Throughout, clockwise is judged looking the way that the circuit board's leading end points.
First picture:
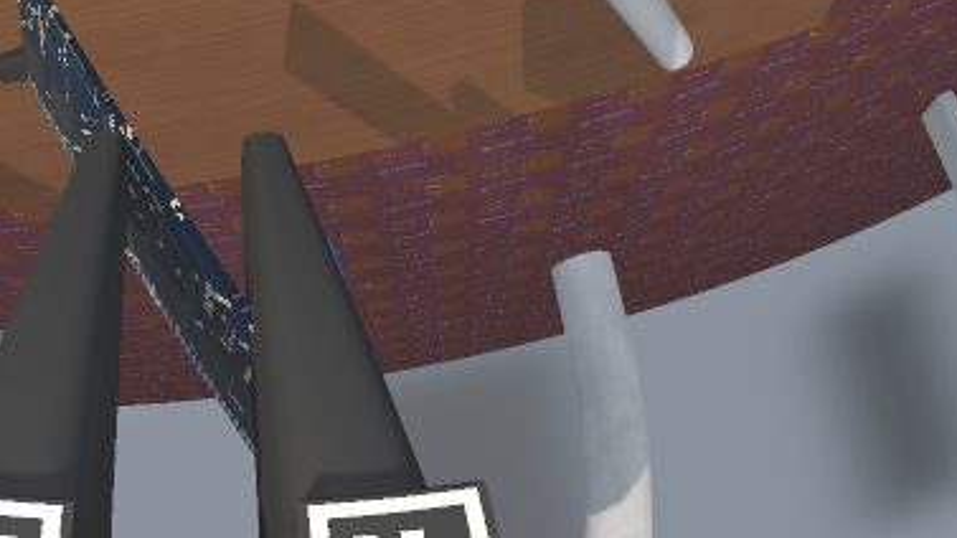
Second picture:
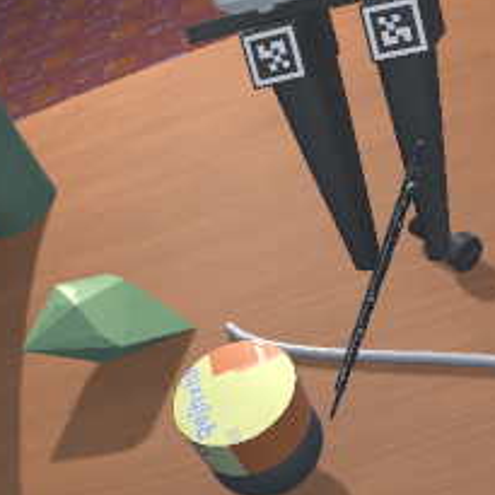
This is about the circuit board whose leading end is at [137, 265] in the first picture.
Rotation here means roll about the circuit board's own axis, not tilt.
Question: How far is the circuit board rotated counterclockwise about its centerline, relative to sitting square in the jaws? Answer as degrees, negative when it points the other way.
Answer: 30

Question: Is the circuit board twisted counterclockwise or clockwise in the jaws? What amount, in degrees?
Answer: 30° counterclockwise

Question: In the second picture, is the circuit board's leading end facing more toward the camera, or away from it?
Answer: toward
